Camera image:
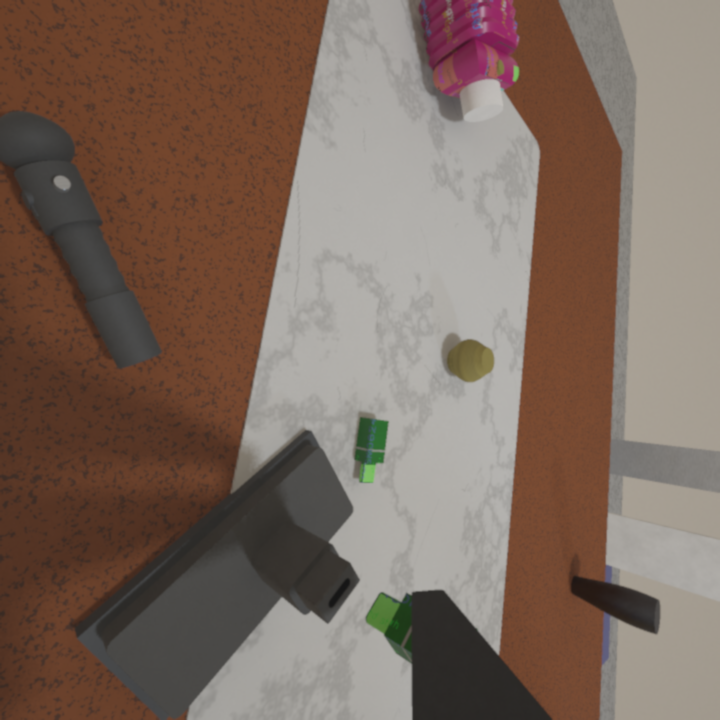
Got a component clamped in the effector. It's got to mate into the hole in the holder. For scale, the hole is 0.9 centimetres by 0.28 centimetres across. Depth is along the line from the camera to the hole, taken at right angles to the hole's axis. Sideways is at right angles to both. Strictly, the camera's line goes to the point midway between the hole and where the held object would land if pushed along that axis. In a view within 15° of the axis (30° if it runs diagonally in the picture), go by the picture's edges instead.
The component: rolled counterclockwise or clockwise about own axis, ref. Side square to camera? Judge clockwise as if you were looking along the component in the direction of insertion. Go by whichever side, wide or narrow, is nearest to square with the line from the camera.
Clockwise
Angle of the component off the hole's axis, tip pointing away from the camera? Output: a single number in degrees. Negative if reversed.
-1
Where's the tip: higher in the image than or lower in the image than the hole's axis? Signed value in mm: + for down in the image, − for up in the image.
-1.9
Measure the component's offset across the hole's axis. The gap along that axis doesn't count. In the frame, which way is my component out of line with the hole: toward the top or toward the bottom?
top
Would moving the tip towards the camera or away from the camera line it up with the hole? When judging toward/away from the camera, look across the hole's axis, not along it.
Towards
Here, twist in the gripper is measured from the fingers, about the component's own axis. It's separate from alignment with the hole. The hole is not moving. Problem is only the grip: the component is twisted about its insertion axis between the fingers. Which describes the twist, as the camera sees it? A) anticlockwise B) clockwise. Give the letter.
A
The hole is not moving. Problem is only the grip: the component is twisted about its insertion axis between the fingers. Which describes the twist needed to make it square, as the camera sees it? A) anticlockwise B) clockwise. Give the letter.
B
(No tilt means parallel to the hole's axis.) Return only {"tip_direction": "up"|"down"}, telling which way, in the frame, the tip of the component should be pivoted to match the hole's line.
{"tip_direction": "up"}
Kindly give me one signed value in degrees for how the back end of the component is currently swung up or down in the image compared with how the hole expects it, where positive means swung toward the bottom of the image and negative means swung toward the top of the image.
-2°
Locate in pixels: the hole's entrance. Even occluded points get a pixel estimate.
[339, 592]
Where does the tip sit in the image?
[374, 606]
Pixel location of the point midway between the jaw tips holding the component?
[429, 626]
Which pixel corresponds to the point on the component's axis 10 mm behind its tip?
[402, 623]
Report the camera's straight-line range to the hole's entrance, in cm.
12.9 cm
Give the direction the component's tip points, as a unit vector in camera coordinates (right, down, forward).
[-0.71, 0.03, 0.70]
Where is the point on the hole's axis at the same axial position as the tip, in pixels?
[364, 609]
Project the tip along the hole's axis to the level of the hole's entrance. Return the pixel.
[349, 590]
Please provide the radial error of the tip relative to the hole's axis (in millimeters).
4.0
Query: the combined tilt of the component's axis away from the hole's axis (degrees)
2
